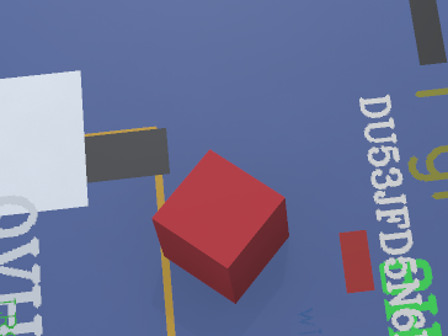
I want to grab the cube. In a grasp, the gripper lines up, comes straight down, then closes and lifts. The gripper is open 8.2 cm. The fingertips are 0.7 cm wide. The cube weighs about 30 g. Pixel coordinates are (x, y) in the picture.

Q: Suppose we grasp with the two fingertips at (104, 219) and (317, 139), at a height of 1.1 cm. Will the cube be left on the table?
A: Yes.
